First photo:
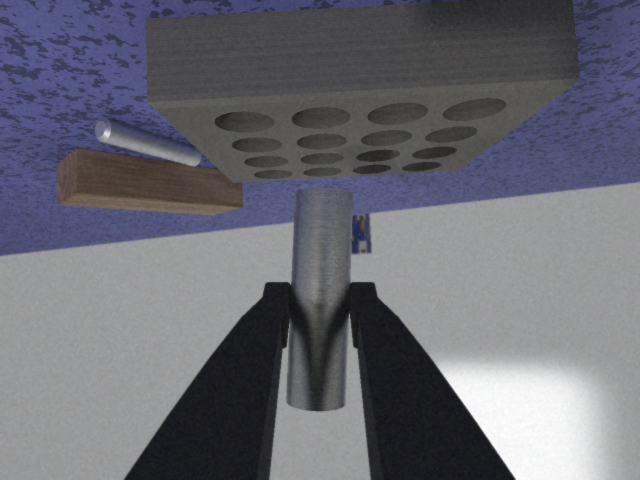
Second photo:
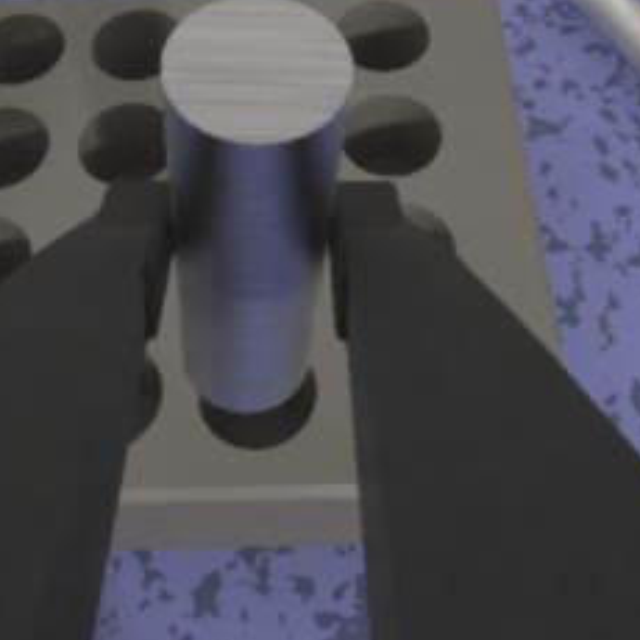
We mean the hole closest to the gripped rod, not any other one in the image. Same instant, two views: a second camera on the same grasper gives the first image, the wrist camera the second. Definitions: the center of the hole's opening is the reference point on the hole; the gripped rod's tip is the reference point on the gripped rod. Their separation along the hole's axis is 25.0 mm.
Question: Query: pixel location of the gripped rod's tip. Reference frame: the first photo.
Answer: (324, 193)

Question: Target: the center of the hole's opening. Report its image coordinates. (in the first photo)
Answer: (320, 118)

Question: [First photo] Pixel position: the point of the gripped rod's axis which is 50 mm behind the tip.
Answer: (317, 362)

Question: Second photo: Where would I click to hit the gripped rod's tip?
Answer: (246, 349)

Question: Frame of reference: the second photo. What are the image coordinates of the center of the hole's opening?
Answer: (256, 390)

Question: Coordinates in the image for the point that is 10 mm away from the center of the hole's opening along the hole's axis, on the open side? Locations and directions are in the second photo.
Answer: (252, 363)

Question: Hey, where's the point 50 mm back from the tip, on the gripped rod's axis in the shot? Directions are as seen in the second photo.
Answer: (254, 136)

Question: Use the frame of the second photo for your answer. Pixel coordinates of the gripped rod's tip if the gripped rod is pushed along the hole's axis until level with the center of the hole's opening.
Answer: (258, 419)

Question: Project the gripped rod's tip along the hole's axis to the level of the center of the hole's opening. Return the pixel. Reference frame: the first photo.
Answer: (319, 113)

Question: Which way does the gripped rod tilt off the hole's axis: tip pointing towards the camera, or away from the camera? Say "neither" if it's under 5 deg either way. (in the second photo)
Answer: neither

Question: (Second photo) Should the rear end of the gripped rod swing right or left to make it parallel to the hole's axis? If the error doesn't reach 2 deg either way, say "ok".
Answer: Left

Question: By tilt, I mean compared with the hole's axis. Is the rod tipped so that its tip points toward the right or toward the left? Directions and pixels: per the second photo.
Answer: Its tip points toward the left.

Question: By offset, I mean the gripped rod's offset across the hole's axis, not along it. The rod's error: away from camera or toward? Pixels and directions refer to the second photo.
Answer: Toward the camera.

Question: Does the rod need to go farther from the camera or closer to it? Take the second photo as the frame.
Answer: Farther from the camera, by 4.7 mm.
